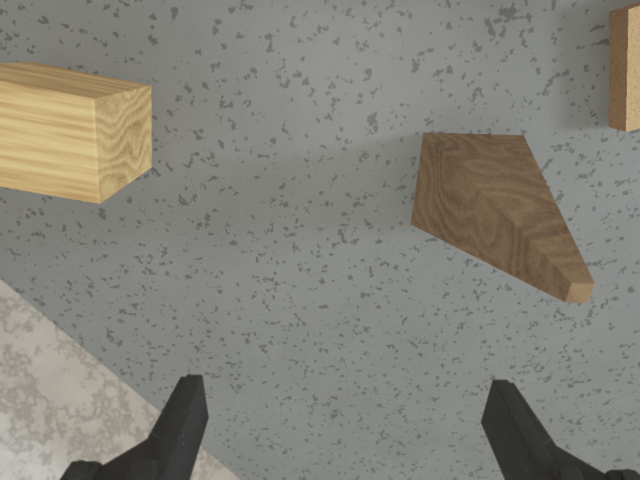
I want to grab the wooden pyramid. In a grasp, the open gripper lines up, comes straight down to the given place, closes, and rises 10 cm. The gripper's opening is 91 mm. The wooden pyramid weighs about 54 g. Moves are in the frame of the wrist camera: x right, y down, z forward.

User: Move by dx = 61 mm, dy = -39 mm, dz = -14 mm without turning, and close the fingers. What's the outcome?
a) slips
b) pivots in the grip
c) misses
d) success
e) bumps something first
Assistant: d

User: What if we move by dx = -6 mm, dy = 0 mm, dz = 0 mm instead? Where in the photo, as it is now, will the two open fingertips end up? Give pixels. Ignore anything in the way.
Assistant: [186, 396] and [466, 401]

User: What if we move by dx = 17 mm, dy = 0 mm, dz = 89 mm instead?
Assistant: [282, 332] and [448, 335]

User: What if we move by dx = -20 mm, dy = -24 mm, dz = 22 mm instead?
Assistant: [171, 310] and [410, 314]

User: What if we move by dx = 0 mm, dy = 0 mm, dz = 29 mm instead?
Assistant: [226, 368] and [455, 372]
